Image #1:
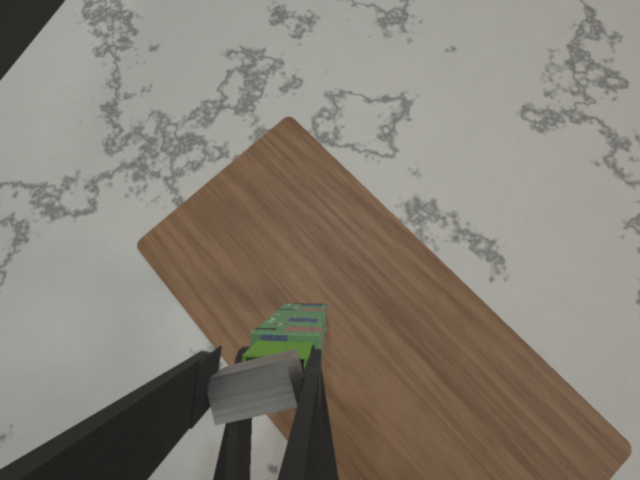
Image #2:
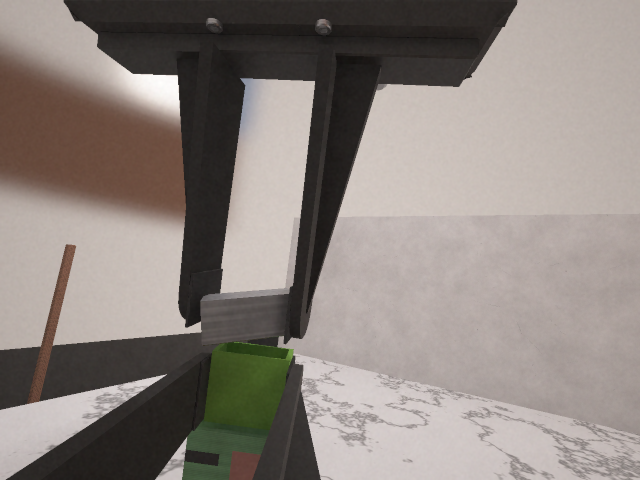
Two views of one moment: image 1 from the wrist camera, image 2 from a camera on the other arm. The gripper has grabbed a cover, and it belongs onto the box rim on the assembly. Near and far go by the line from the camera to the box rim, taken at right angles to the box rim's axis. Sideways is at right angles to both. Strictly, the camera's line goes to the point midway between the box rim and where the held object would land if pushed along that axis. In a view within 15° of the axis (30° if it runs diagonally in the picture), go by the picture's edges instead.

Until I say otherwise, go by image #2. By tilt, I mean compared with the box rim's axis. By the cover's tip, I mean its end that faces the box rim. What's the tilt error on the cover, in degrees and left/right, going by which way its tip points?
9° right
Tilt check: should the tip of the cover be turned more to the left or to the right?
left
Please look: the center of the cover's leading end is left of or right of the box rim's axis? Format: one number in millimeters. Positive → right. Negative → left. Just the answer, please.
-2.4
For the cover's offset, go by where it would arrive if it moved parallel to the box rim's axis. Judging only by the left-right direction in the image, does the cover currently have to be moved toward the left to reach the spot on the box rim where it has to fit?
No
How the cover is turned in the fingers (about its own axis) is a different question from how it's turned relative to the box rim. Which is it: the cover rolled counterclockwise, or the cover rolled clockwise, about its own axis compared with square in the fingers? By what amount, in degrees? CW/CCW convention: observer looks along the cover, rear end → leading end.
24° counterclockwise
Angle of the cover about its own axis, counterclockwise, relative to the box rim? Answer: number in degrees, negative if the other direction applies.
18
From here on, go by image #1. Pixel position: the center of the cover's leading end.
[265, 377]
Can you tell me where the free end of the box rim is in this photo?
[274, 371]
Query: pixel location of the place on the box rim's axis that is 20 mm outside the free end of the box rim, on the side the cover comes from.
[262, 393]
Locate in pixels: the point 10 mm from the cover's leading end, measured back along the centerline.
[253, 388]
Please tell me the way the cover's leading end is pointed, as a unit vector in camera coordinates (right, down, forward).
[0.21, 0.07, 0.98]
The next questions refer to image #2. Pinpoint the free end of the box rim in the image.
[255, 349]
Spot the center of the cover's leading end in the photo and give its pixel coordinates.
[249, 334]
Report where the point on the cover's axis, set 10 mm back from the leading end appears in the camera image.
[248, 304]
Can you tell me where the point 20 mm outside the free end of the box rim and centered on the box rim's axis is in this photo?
[262, 291]
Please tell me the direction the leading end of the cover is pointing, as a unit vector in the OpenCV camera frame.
[0.04, 1.00, -0.02]
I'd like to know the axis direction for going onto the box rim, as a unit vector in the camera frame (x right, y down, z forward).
[-0.12, 0.99, -0.02]
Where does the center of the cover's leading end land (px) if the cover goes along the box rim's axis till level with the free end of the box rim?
[247, 349]
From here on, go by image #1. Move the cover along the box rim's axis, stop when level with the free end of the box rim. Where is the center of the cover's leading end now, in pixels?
[268, 372]
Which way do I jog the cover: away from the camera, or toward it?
toward
